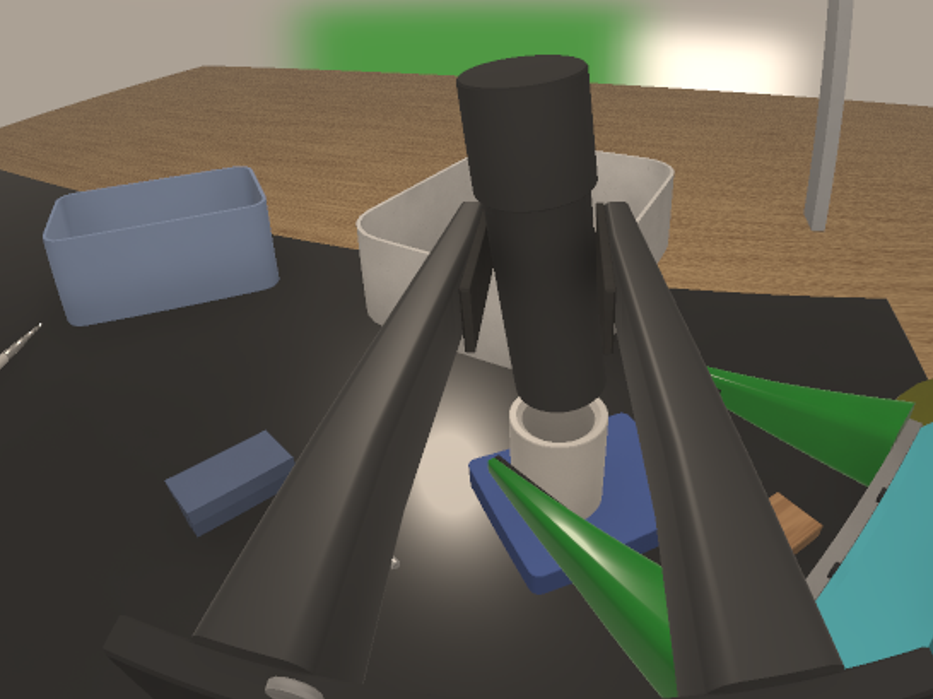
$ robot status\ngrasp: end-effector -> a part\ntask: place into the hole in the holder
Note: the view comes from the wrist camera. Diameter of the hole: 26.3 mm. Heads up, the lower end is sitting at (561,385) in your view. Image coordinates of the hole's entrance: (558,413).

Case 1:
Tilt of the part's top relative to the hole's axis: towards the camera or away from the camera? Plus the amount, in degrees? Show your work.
If it were straight, the part would be seen about 51° from end-on
It's seen about 47° from end-on
Its top leans 51 - 47 = 4° towards the camera, so its lower end points away from the camera
Final answer: 4° towards
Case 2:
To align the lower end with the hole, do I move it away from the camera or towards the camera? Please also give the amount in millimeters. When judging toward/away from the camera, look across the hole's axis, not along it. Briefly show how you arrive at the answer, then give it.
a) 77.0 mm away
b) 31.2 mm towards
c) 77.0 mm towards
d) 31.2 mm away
Lower end at (561,385), hole at (558,413)
Gap along the axis ≈ 39.0 mm
Pushed straight in, it lands at (559,476)
Its miss has a component of 62.4 px towards the camera
Scale that way ≈ 2.0 px/mm
Offset = 62.4 / 2.0 = 31.2 mm
Final answer: d
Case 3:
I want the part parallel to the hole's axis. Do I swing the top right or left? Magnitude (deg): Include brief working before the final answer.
Lower end at (561,385)
50 mm back along its center line: (541,234)
If it were straight, that would be at (565,228)
The difference has a component of 23.2 px left
At about 4.1 px/mm, that's 23.2 / 4.1 = 5.7 mm
Its top leans asin(5.7 / 50) = 7° that way, so its lower end points right
Final answer: 7° right
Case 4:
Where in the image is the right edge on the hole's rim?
(595,414)
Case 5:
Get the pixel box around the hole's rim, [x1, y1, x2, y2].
[521, 391, 595, 438]
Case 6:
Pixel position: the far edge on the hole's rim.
(559,391)
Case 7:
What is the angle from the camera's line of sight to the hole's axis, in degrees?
48
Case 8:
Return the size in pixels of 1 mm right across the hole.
2.8
